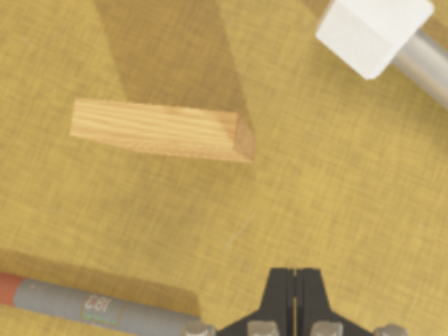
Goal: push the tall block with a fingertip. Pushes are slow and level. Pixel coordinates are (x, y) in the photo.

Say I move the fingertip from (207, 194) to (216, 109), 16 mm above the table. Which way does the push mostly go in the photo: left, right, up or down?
up

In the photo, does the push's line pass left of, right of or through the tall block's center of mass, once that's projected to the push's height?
Right of it

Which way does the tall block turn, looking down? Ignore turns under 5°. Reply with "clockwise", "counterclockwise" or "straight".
counterclockwise
